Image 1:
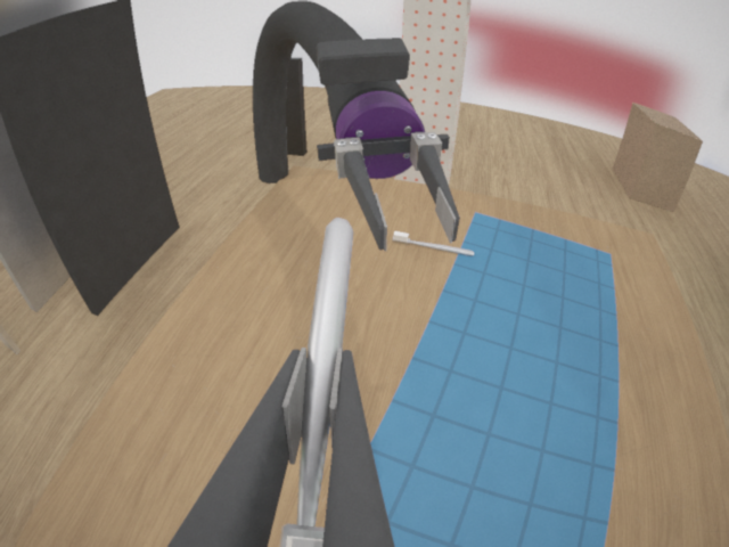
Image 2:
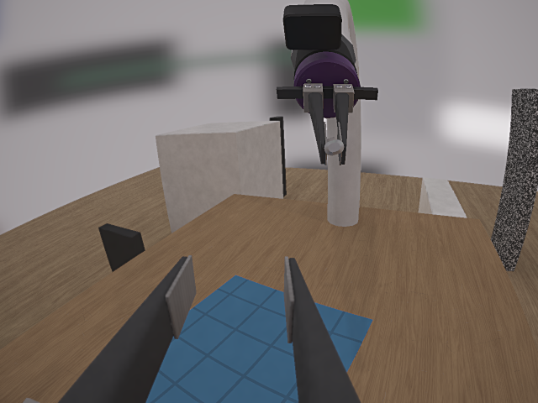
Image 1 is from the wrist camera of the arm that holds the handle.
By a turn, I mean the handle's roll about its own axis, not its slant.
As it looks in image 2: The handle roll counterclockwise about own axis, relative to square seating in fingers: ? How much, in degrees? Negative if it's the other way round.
18
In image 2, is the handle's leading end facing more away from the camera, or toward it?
Toward
